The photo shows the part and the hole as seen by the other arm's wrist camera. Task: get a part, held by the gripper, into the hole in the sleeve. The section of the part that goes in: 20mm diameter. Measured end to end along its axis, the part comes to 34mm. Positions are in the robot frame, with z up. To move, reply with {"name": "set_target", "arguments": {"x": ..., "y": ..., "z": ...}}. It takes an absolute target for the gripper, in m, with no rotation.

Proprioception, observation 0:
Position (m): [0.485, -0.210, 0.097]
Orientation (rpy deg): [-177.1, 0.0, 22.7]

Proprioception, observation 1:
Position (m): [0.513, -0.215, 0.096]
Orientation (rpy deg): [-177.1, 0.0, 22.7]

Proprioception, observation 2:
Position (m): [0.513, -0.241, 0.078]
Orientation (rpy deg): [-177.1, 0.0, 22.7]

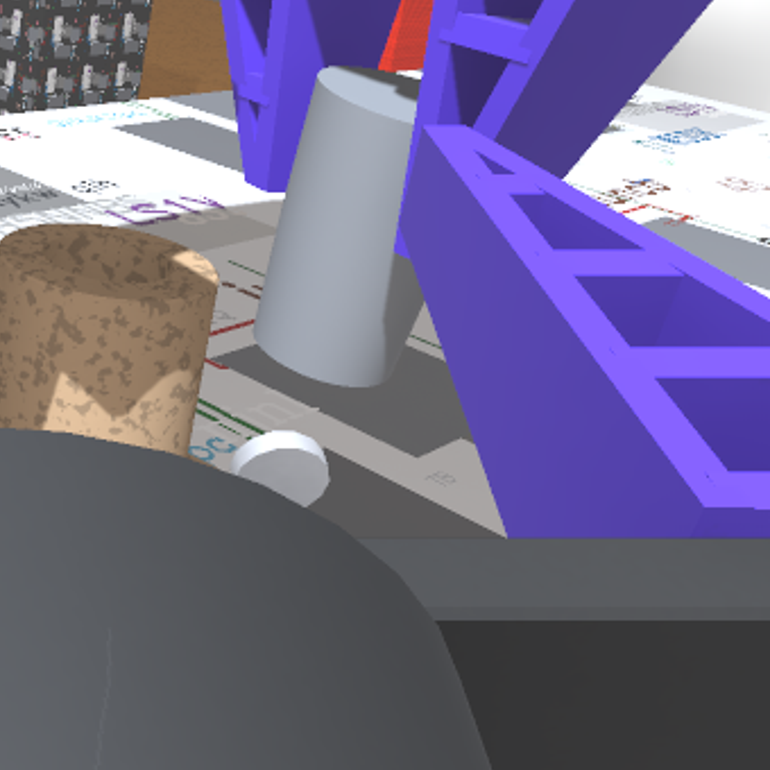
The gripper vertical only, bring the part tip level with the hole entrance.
{"name": "set_target", "arguments": {"x": 0.513, "y": -0.241, "z": 0.074}}
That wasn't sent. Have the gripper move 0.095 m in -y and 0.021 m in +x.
{"name": "set_target", "arguments": {"x": 0.534, "y": -0.336, "z": 0.078}}
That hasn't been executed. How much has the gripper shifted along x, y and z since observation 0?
[0.028, -0.031, -0.019]
